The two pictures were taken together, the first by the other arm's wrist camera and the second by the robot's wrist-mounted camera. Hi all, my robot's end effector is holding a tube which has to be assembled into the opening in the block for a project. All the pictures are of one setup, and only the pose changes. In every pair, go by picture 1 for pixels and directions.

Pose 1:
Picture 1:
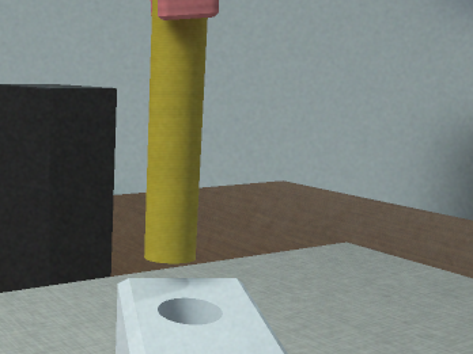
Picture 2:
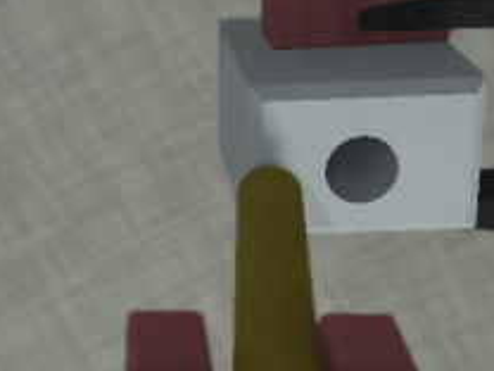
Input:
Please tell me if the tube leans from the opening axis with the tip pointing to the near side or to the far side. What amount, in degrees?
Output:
Near side, 7.9°
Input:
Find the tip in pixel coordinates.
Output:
(169, 258)

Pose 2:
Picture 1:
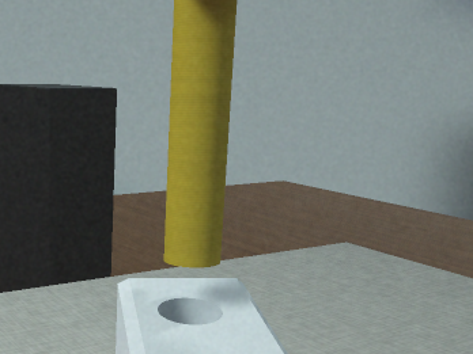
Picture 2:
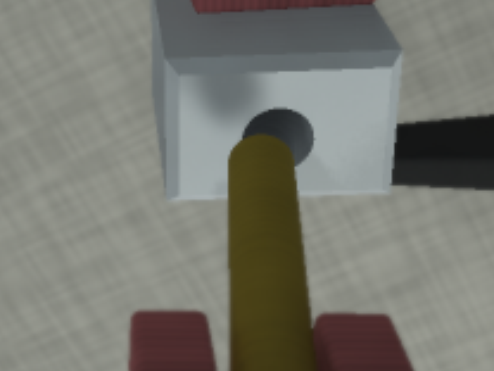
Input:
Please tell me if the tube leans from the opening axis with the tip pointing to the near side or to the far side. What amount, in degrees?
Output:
Near side, 6.3°
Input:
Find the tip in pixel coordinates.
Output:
(191, 260)

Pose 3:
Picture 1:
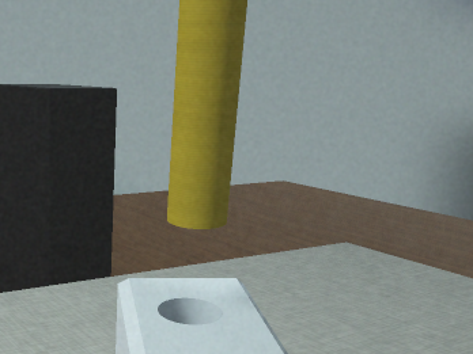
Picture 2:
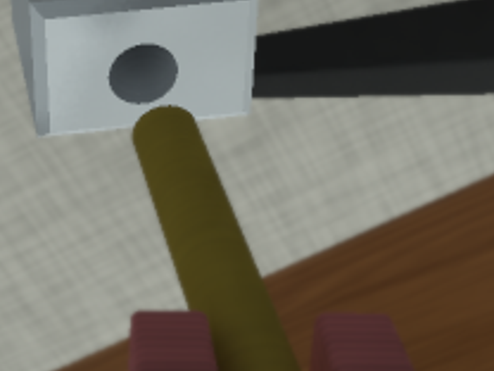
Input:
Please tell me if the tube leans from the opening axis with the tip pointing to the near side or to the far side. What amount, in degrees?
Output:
0.0°
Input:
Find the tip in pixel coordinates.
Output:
(196, 220)

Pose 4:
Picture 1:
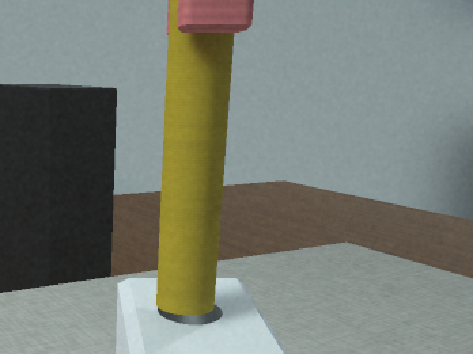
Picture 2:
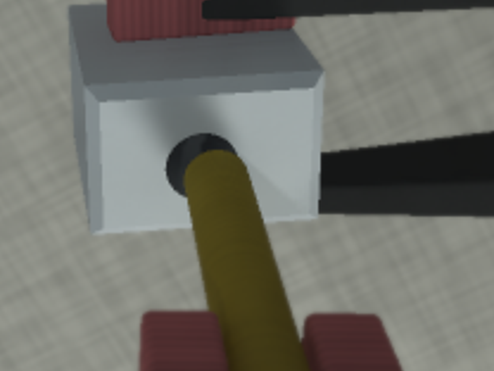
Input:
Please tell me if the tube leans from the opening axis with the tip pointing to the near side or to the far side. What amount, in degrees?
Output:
Near side, 4.0°
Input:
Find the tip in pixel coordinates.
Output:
(184, 305)
